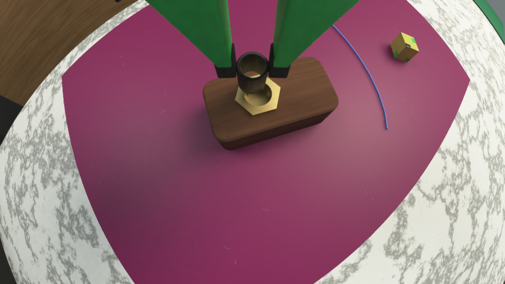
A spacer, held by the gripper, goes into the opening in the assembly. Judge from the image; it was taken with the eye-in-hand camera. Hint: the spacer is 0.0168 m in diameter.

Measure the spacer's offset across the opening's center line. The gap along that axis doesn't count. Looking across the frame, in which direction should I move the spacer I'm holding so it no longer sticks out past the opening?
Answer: To the right.

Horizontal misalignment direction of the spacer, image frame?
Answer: left

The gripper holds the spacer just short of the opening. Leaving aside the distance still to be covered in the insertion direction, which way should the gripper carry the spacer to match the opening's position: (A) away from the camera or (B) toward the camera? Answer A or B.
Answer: B

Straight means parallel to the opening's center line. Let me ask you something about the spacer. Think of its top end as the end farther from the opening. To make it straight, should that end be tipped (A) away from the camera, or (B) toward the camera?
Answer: A

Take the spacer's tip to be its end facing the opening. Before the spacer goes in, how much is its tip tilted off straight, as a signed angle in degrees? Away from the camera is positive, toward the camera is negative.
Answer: +9°

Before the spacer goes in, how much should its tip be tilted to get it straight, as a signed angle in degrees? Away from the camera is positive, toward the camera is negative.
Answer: -9°
